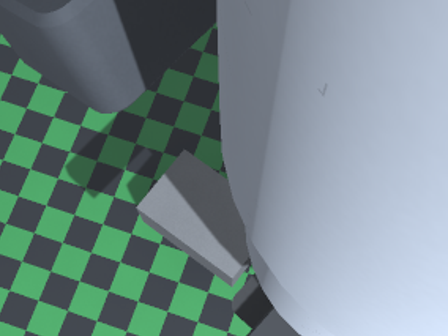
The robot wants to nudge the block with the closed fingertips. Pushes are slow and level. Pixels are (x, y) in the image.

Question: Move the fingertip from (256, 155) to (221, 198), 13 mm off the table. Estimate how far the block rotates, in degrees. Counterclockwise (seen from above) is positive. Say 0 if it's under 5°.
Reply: 0
